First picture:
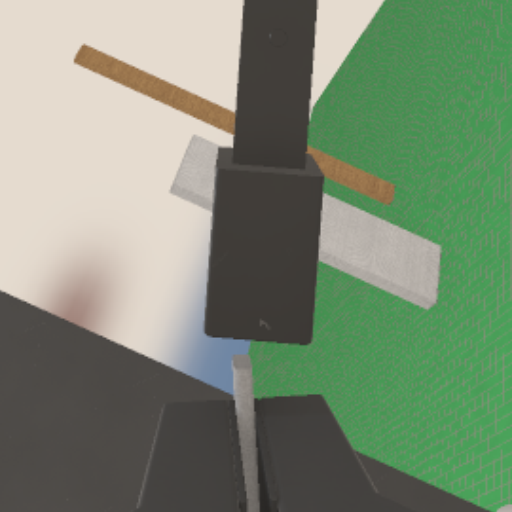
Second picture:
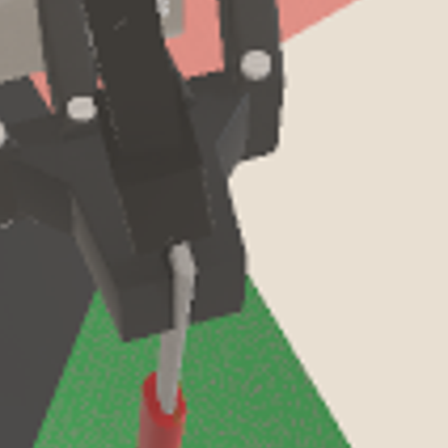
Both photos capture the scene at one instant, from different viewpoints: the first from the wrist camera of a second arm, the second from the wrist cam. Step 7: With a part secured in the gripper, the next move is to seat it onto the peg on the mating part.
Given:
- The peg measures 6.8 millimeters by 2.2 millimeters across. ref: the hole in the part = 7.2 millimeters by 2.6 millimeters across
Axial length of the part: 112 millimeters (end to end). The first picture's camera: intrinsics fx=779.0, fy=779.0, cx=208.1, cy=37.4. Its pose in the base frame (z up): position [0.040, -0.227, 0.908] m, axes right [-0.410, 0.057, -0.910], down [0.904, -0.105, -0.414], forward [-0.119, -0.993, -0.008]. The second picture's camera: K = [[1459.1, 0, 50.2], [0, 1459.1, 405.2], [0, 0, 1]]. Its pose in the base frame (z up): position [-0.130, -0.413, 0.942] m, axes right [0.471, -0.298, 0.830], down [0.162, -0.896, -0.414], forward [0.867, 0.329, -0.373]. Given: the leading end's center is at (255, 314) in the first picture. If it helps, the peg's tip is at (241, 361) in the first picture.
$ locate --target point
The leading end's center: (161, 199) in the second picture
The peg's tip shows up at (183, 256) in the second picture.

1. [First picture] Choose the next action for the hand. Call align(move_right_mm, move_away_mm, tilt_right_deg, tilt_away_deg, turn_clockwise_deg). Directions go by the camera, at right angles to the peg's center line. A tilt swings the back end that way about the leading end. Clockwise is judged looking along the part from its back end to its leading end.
align(-2.0, 6.5, -7, 8, -3)
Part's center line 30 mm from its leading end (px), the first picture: (274, 62)
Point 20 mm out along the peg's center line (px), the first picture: (233, 199)
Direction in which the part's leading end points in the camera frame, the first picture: [-0.07, 1.00, 0.01]
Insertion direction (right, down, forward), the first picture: [0.05, 0.99, -0.14]
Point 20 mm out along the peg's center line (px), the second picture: (191, 197)
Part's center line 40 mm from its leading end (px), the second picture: (123, 25)
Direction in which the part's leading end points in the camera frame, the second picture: [0.18, 0.40, 0.90]
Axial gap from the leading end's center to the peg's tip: 6.9 mm
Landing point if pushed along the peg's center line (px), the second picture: (160, 220)
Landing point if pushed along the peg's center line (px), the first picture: (259, 376)
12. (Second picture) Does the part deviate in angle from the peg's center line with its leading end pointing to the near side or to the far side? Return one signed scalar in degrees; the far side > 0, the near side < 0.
-5
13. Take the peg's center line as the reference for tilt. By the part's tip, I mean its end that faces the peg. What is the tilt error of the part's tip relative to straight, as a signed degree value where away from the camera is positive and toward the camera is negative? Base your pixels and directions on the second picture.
-5°
